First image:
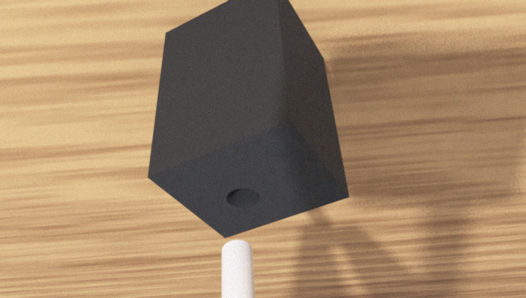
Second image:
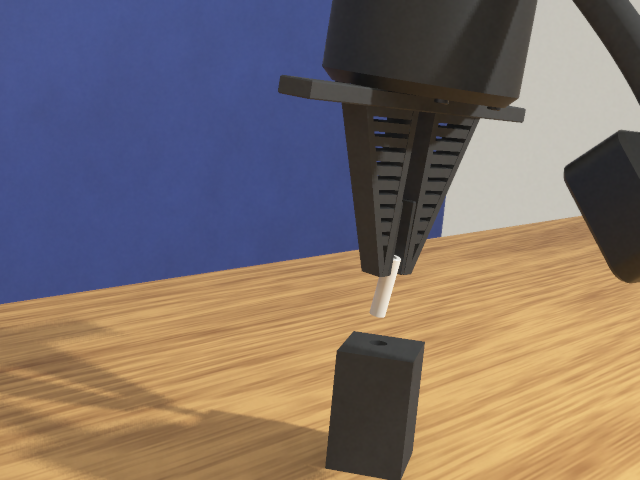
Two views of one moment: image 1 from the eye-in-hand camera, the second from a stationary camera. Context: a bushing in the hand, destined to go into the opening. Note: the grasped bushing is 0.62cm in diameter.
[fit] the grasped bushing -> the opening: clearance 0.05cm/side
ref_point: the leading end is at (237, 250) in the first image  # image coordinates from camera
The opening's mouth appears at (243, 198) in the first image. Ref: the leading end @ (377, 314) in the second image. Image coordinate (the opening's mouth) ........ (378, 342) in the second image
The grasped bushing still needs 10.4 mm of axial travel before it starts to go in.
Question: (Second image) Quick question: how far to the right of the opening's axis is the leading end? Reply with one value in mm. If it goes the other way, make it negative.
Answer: -1.5
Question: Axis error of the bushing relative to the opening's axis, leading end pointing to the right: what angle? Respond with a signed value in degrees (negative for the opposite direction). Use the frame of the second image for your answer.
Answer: -9
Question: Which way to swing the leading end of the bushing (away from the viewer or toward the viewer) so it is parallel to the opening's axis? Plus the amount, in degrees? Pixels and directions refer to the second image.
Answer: Toward, 8°
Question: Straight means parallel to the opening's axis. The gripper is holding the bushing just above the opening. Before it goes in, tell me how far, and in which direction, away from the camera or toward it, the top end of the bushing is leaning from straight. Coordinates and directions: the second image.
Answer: 8 degrees, toward the camera
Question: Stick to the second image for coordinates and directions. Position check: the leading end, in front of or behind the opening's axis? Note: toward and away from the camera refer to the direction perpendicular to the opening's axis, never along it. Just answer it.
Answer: Behind
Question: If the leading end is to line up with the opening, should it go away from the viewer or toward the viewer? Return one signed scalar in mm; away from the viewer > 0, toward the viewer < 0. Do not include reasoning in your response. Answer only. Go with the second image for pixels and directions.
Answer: -3.1
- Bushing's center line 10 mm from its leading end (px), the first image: (238, 292)
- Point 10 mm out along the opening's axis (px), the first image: (244, 240)
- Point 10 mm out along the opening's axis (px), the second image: (380, 317)
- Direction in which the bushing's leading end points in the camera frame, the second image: [-0.23, 0.92, 0.32]
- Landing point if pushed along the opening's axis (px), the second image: (374, 340)
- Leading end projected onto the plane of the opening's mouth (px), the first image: (236, 206)
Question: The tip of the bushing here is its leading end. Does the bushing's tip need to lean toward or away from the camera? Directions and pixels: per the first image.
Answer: It needs to lean toward the camera.
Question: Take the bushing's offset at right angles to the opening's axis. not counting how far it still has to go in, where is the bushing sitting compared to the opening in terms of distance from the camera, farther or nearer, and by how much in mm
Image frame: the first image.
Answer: farther, 3.1 mm
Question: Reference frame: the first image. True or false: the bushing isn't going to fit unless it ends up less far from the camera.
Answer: True
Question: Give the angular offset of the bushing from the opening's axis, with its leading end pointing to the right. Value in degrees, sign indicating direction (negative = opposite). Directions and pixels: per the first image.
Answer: -1
